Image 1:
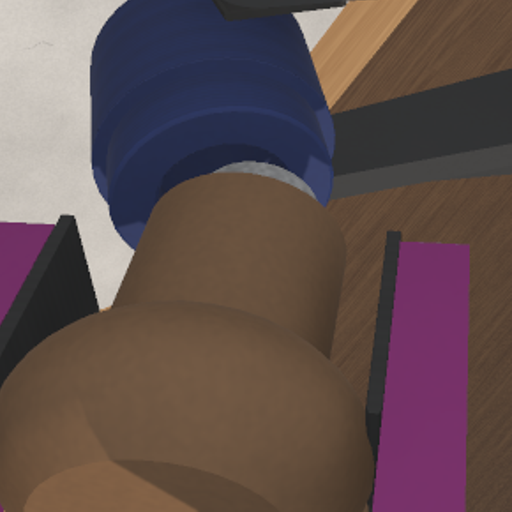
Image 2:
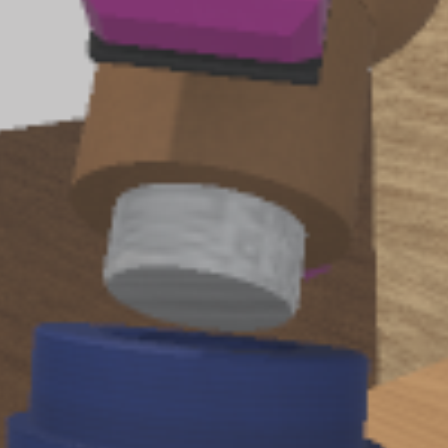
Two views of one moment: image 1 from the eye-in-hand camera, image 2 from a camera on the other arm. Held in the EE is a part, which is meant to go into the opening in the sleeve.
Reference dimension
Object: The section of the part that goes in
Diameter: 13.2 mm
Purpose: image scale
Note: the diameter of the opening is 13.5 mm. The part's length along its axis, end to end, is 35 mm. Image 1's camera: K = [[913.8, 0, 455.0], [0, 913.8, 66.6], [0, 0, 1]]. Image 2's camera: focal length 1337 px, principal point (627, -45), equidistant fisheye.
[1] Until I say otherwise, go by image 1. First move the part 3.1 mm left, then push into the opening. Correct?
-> Not yet. Tilt the part's rear end 19.6° right and 2.3° away from the camera, pivoting on its leading end. Then make that move, and guide it straight in.

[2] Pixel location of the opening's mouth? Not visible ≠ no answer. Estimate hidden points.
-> (225, 196)

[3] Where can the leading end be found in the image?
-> (259, 207)

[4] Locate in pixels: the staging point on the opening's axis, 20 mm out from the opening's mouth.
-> (252, 349)

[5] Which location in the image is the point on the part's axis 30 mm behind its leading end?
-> (179, 479)

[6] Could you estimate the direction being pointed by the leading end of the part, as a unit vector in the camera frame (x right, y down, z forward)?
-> [0.03, -0.57, 0.82]

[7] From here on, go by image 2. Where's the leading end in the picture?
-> (199, 301)

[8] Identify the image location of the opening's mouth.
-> (201, 340)

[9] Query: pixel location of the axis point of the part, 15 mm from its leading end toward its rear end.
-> (229, 100)

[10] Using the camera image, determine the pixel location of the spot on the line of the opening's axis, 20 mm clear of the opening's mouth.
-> (224, 52)

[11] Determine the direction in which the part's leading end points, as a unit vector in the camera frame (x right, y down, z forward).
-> [0.00, 0.83, -0.56]

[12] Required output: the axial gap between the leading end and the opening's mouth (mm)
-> 2.8 mm

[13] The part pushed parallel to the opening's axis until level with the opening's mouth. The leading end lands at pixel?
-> (196, 342)

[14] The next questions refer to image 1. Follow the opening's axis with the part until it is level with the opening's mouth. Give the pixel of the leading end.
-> (255, 189)
